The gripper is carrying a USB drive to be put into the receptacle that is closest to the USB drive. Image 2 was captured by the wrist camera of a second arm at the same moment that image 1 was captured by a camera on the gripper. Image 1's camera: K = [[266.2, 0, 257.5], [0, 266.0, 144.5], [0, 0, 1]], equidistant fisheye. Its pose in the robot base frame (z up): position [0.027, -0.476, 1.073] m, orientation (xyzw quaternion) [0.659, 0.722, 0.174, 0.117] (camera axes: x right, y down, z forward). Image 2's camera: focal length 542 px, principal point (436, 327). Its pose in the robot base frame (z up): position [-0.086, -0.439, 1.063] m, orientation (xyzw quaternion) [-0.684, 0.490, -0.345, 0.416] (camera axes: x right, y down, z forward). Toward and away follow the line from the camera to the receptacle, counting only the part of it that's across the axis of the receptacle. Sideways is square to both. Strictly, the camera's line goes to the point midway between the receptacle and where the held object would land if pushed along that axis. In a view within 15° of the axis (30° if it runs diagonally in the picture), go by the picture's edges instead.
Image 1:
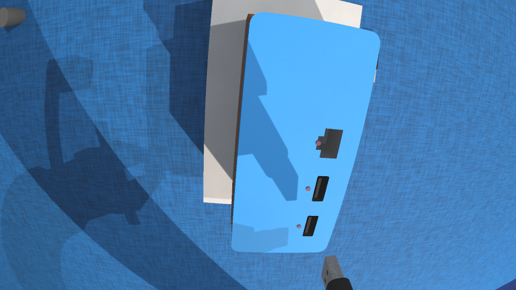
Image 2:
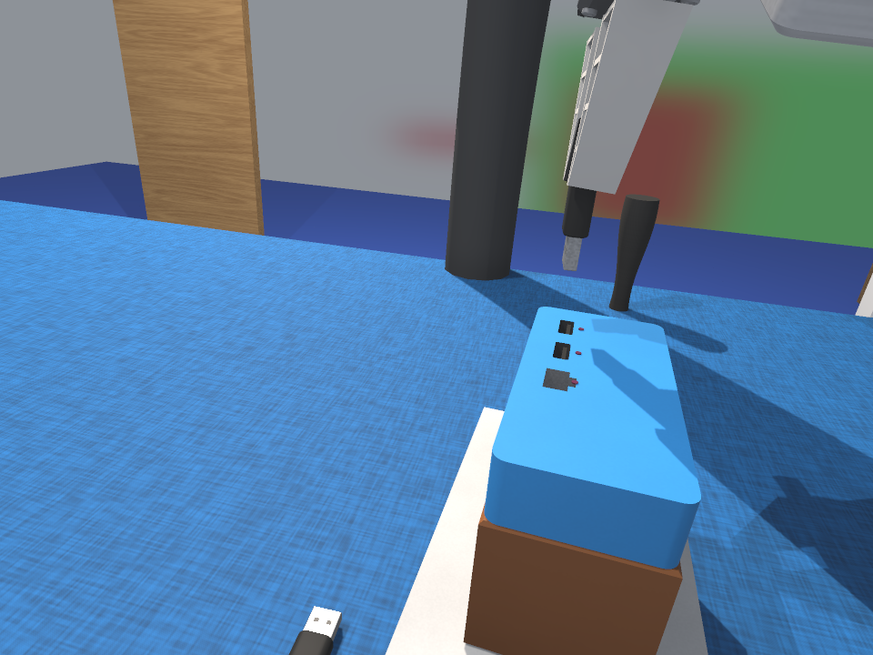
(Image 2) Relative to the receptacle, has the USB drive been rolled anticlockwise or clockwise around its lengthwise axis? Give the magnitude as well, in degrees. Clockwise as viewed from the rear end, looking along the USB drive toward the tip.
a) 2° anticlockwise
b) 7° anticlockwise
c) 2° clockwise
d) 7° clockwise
b

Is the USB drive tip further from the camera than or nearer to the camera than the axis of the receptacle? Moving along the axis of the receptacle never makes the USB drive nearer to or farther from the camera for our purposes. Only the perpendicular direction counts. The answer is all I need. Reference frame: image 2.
further

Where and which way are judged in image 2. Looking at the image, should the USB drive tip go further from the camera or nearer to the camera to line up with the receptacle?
nearer

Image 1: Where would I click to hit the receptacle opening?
(310, 226)

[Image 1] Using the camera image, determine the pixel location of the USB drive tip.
(328, 265)

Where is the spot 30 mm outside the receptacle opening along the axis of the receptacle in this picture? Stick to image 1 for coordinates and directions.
(326, 276)

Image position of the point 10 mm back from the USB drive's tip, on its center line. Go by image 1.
(334, 284)

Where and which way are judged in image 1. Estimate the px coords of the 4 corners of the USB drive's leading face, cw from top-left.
(325, 256), (335, 254), (331, 273), (320, 275)

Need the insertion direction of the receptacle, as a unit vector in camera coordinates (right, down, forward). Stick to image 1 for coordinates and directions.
[-0.06, -0.41, 0.91]

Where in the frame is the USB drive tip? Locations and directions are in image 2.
(568, 265)

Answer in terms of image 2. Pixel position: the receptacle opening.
(566, 327)

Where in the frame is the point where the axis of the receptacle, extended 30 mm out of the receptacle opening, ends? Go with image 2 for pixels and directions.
(580, 249)

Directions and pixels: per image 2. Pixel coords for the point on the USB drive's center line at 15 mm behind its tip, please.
(576, 224)

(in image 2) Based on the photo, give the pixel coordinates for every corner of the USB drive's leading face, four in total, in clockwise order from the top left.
(561, 260), (574, 261), (576, 271), (563, 270)

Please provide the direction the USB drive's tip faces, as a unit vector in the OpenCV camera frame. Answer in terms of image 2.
[-0.06, 0.91, 0.42]

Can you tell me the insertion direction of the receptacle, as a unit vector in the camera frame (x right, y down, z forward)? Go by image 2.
[-0.06, 0.91, 0.42]

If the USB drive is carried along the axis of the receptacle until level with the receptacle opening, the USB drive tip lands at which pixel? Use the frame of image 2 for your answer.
(558, 324)

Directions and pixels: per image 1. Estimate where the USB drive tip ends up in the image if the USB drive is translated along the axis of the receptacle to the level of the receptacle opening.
(315, 228)
